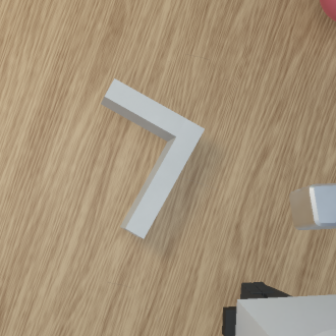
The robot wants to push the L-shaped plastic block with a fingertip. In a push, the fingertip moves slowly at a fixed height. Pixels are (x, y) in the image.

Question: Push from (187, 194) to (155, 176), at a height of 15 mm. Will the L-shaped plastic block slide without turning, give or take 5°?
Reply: No.
